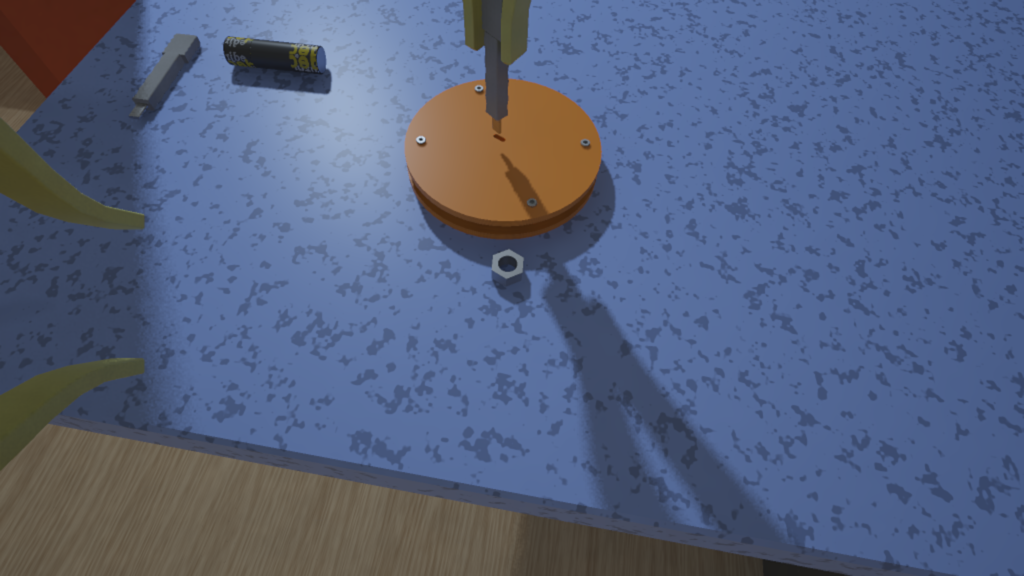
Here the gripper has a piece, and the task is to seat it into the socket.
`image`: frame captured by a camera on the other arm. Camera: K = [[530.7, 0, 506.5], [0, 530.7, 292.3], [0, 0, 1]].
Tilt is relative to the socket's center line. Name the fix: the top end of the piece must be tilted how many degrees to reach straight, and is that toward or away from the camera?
2.7 degrees toward the camera

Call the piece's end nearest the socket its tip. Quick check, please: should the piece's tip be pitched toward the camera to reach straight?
No

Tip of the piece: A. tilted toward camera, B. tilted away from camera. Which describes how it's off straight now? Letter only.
A

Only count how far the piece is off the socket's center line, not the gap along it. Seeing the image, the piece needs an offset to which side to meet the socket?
The right

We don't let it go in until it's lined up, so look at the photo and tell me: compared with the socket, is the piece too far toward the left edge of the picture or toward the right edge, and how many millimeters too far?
Toward the left edge, 1 mm

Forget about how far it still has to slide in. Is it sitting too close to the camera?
Yes

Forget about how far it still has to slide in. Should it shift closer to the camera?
No

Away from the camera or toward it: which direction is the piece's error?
Toward the camera.

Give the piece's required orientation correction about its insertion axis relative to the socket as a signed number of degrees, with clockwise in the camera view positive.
-15.5°

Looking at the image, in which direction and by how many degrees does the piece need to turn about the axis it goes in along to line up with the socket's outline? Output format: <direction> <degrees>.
counterclockwise 15.5

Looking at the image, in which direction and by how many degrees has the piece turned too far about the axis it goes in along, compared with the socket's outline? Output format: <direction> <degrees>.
clockwise 15.5

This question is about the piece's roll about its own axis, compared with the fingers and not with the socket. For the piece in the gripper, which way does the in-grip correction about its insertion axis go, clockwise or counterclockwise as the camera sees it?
counterclockwise

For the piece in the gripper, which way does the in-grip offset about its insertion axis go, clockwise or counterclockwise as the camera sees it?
clockwise

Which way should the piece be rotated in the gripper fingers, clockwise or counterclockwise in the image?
Counterclockwise
